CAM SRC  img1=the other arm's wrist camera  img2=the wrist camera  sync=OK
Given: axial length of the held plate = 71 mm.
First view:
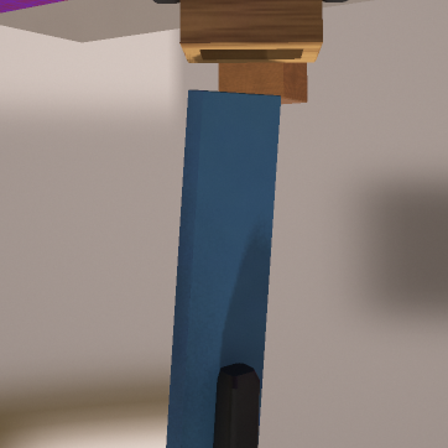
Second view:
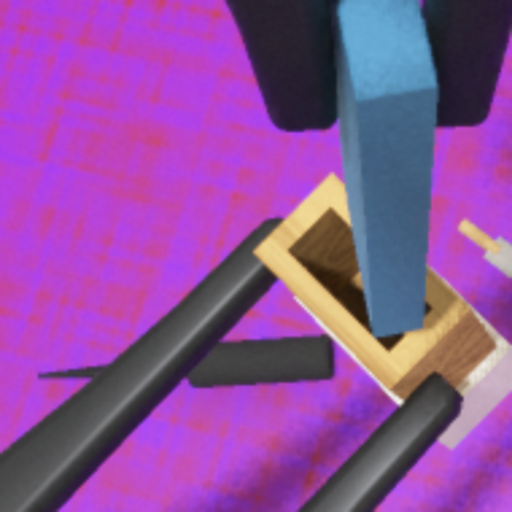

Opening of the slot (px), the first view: [251, 54]
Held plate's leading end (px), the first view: [235, 92]
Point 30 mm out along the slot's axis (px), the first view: [252, 216]
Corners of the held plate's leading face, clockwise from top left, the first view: [188, 89], [203, 90], [281, 95], [264, 94]
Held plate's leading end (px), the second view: [384, 266]
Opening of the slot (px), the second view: [359, 279]
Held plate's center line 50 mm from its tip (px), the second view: [378, 100]
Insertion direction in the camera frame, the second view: [0.18, 0.14, 0.97]
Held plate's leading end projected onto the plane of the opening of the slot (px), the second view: [394, 278]
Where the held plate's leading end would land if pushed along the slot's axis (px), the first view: [235, 58]
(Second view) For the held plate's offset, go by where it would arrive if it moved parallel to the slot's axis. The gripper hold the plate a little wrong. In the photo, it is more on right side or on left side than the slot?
Right side
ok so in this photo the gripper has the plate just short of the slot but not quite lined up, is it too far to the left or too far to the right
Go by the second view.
too far to the right
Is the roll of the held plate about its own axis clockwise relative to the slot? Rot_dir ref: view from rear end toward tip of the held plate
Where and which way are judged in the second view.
Yes
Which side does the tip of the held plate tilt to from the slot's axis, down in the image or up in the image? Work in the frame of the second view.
Down
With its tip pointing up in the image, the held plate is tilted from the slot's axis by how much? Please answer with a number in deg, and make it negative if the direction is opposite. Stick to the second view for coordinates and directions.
-4
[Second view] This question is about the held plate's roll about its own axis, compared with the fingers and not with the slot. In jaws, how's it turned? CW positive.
-9°
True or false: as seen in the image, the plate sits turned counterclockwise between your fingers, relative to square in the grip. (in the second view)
True
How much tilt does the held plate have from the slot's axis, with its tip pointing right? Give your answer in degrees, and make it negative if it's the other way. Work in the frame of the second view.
-10
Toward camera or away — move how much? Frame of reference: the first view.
3 mm toward the camera.
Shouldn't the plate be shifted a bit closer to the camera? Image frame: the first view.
Yes
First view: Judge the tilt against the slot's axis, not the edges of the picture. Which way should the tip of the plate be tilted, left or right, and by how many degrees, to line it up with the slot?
Left, 4 degrees
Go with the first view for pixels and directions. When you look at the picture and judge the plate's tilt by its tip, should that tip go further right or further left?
The tip should go further left.
